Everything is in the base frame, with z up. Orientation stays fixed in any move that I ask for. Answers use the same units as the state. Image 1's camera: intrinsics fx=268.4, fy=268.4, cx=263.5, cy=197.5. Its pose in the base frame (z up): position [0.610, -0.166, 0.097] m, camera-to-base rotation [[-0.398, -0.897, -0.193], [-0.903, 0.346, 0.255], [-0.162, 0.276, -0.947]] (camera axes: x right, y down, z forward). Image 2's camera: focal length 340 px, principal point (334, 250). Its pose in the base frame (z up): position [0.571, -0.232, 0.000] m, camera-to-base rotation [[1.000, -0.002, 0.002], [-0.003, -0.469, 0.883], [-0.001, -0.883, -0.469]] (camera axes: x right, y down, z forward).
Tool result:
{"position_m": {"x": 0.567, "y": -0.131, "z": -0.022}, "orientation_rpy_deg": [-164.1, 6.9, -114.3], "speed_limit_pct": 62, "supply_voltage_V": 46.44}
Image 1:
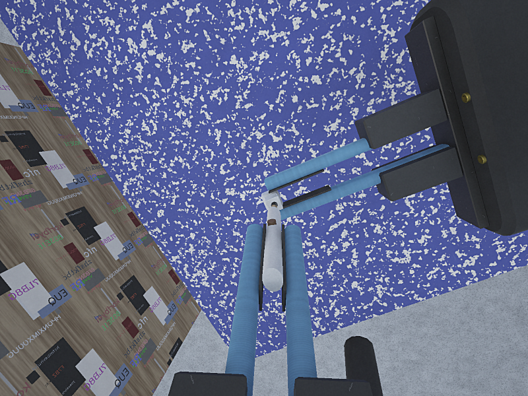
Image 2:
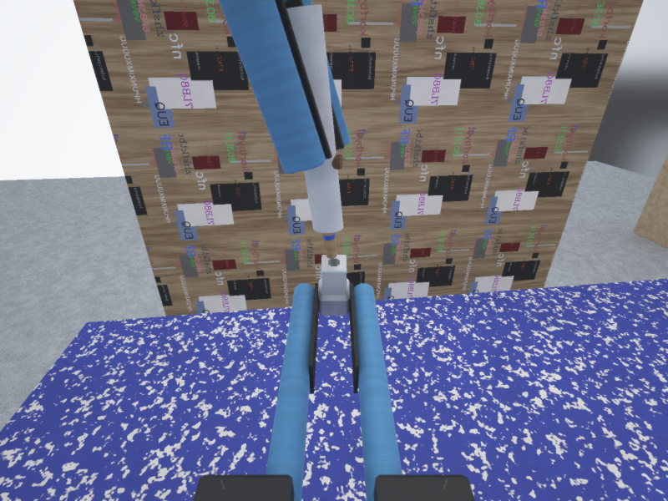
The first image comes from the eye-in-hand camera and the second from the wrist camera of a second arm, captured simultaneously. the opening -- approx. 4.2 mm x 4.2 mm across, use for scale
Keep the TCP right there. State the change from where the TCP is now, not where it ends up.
{"x": 0.000, "y": 0.000, "z": 0.000}
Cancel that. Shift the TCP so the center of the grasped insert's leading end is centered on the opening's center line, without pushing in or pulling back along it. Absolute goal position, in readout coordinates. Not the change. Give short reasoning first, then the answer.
Now at {"x": 0.567, "y": -0.131, "z": -0.022}
Move by {"x": 0.001, "y": -0.001, "z": 0.000}
x: 0.567 + 0.001 = 0.568
y: -0.131 - 0.001 = -0.132
z: -0.022 + 0.000 = -0.022
=> {"x": 0.568, "y": -0.132, "z": -0.022}
